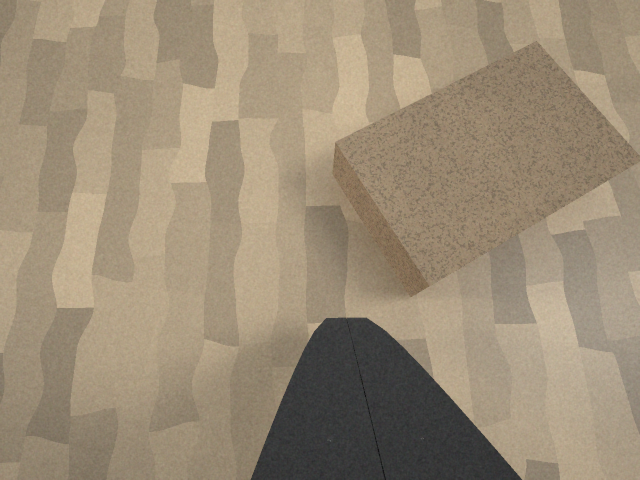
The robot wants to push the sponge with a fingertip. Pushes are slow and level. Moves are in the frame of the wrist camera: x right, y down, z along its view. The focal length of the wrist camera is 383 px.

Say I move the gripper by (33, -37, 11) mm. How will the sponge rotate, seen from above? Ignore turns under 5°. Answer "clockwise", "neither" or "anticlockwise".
neither

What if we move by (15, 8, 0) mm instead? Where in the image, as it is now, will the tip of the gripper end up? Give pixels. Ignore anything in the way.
(390, 351)
